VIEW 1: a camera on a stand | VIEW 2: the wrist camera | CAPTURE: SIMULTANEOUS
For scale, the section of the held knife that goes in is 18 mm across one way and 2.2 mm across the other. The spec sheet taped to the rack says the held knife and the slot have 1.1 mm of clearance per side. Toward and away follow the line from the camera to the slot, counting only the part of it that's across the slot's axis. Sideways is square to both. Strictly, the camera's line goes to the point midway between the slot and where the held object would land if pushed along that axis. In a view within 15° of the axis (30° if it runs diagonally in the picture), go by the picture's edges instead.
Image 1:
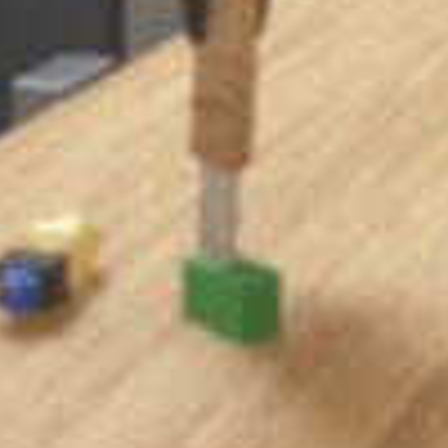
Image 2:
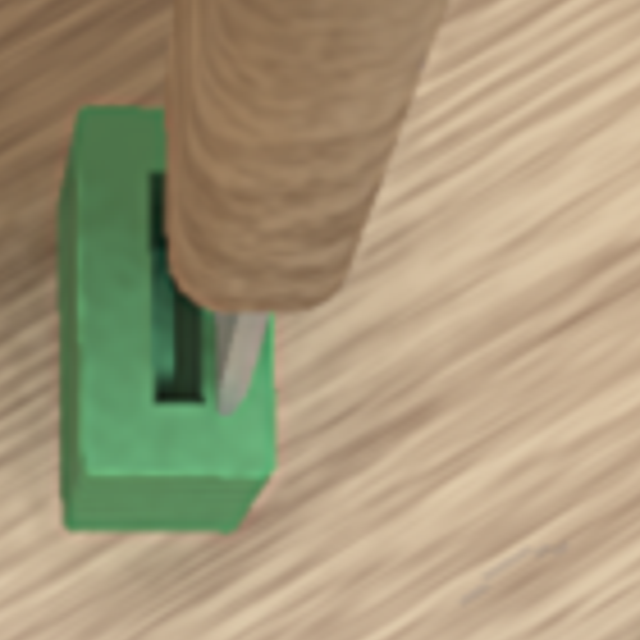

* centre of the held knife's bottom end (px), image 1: (216,261)
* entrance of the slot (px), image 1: (231,263)
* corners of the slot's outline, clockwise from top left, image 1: (206,256), (217,253), (256,270), (245,273)
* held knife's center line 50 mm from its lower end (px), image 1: (223,102)
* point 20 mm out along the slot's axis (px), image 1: (230,201)
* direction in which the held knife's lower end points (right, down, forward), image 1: [-0.03, 0.96, 0.28]
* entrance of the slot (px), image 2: (176,287)
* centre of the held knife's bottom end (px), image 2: (222,317)
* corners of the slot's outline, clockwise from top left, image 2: (148,171), (199,172), (204,404), (152,404)
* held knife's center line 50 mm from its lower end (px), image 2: (281,64)
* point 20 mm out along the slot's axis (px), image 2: (209,199)
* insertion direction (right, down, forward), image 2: [-0.08, 0.20, 0.98]
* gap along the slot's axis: 1 mm
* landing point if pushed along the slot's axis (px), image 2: (221,319)
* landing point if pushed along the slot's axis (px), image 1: (216,263)
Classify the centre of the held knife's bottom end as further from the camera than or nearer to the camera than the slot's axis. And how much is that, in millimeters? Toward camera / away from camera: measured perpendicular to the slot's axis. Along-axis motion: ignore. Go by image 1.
0 mm
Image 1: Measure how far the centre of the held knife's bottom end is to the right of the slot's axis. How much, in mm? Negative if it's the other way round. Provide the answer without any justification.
-5
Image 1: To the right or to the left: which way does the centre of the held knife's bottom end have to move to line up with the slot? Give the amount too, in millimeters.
right, 5 mm
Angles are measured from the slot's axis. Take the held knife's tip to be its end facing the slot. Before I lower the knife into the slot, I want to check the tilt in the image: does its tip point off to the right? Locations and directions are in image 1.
No
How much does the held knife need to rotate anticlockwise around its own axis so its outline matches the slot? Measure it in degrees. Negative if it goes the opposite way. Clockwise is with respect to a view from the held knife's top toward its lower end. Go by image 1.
0
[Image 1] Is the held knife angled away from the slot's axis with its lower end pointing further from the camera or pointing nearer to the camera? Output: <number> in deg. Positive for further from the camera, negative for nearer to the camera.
-2
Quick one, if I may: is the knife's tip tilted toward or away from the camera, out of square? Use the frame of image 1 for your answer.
Toward
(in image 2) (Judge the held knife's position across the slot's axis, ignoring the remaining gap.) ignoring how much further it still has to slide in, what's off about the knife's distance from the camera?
it's too close
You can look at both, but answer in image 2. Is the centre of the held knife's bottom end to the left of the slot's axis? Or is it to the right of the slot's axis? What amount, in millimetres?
right, 4 mm
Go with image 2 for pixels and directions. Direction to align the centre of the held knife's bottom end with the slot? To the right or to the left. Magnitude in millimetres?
left, 4 mm
